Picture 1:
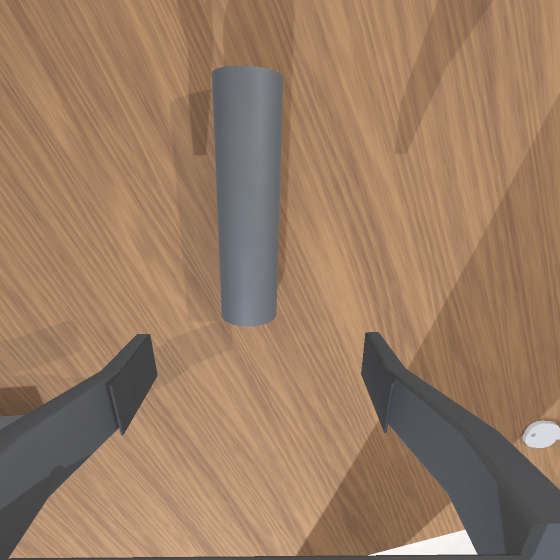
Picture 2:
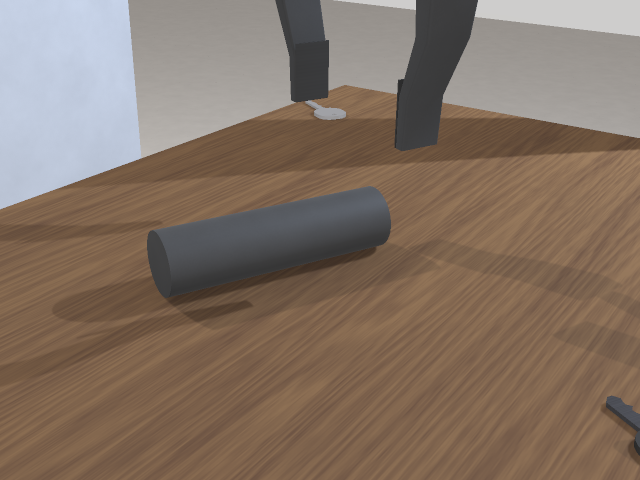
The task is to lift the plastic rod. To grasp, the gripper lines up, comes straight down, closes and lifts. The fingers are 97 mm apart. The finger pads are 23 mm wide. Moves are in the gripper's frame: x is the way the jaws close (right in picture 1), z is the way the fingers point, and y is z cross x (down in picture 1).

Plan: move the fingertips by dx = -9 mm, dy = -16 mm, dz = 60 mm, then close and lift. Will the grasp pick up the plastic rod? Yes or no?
Yes

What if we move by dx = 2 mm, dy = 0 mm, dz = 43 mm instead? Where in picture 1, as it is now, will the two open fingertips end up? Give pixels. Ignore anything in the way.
[184, 313] and [347, 311]

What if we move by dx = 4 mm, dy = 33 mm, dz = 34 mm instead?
[190, 368] and [350, 367]

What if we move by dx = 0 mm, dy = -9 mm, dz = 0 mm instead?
[151, 338] and [364, 337]

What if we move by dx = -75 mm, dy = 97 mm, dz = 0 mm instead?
[50, 499] and [218, 498]

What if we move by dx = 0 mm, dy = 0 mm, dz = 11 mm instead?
[162, 342] and [357, 340]

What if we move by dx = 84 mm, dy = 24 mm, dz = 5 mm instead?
[330, 388] and [521, 387]

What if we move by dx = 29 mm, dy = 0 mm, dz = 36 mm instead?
[228, 318] and [397, 317]
